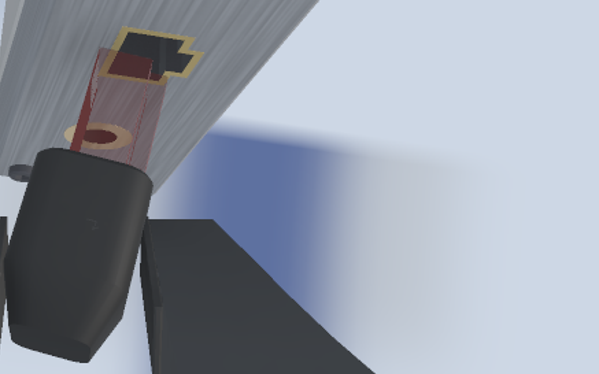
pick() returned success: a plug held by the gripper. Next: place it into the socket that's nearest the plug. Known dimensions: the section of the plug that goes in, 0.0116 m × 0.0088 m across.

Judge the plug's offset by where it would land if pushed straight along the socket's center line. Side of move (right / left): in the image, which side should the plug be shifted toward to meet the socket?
Right

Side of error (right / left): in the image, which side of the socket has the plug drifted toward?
Left

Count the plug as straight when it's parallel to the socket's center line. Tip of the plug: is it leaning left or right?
Right.

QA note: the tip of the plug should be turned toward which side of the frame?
Left

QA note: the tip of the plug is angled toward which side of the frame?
Right

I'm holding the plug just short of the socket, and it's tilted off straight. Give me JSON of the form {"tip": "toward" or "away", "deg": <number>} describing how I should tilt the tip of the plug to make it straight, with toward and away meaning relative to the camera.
{"tip": "toward", "deg": 3}

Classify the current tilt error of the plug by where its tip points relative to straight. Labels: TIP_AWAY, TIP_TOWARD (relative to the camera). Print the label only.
TIP_AWAY

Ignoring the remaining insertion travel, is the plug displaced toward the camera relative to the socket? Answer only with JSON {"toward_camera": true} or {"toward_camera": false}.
{"toward_camera": true}

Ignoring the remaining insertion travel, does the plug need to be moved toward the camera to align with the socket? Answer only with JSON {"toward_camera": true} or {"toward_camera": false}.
{"toward_camera": false}

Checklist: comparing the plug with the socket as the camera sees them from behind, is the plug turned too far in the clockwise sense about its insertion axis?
No
